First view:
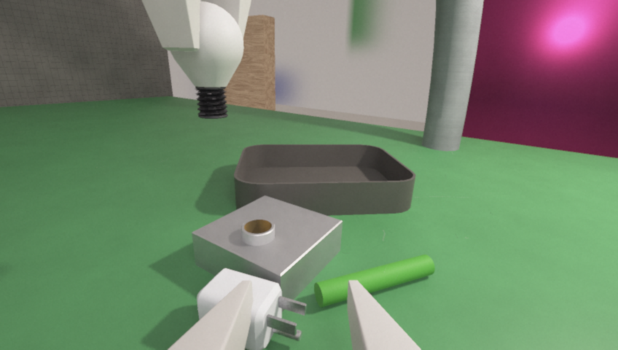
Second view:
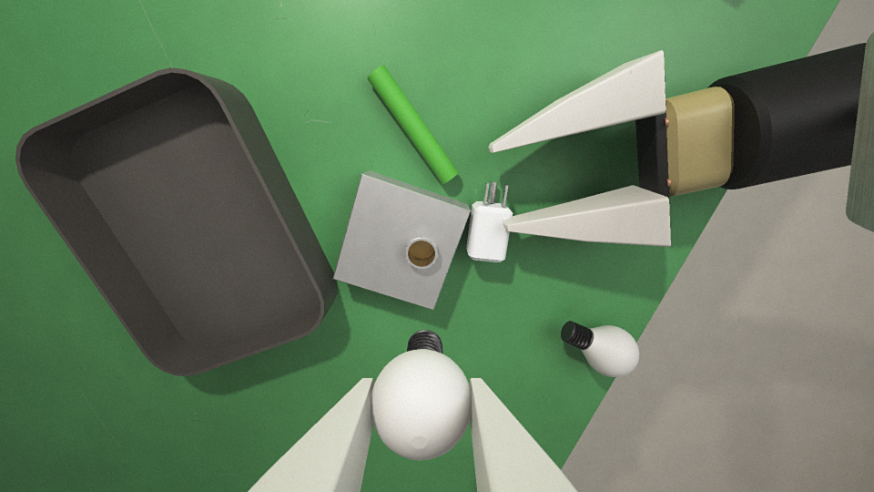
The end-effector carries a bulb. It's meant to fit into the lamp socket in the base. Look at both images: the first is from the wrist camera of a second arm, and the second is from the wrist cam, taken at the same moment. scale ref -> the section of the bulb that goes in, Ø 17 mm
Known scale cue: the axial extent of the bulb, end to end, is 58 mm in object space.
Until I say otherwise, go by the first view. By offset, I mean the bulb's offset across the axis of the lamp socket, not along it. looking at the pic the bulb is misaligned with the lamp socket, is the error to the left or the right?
to the left
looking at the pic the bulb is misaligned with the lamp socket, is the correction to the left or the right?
to the right
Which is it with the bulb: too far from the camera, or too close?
Too far from the camera, 7.3 mm.
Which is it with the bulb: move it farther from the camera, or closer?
Move it closer to the camera, 7.3 mm.
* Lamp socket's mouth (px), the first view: (258, 226)
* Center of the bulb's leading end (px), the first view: (213, 116)
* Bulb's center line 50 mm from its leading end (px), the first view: (205, 19)
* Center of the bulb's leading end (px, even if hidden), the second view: (425, 344)
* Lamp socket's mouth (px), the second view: (421, 253)
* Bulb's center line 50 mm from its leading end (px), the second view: (420, 423)
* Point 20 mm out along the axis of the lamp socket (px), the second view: (420, 263)
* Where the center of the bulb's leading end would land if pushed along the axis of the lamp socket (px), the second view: (428, 286)
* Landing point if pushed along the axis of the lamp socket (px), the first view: (222, 224)
